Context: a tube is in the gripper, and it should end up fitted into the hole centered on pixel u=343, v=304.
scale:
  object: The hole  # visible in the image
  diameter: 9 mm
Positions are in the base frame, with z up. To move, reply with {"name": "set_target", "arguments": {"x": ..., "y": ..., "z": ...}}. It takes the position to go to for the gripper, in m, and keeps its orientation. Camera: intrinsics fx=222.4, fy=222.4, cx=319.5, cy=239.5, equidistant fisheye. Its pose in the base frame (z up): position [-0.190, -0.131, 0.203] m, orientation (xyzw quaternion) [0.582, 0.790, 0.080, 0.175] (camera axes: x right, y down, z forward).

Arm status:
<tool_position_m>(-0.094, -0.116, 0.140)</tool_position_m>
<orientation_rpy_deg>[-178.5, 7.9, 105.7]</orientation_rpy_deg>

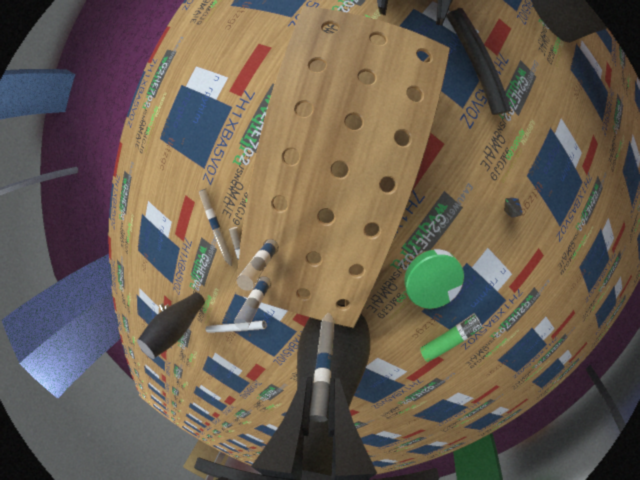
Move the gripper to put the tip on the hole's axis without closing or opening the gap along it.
{"name": "set_target", "arguments": {"x": -0.103, "y": -0.109, "z": 0.139}}
